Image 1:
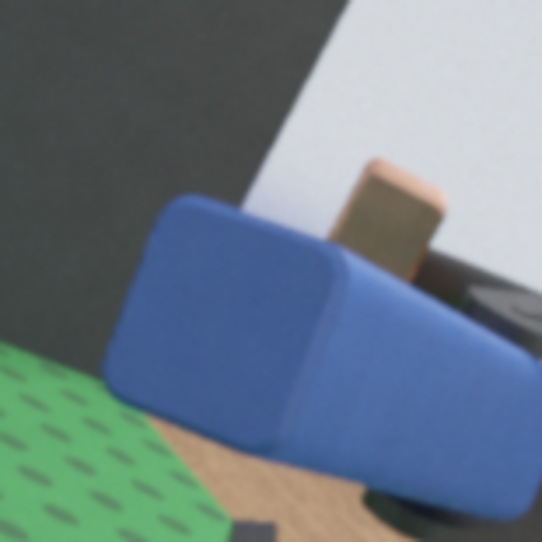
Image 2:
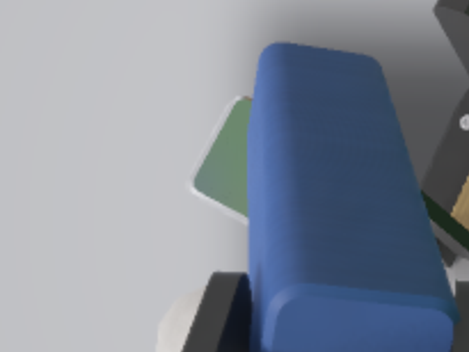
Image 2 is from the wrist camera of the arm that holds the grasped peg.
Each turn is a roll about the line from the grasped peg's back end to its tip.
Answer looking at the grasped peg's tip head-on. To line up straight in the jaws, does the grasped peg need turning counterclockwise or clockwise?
clockwise

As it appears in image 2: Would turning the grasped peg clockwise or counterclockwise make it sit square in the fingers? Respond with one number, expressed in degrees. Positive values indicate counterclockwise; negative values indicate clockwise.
10

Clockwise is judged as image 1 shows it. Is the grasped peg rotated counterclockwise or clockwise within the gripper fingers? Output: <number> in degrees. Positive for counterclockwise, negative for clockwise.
10
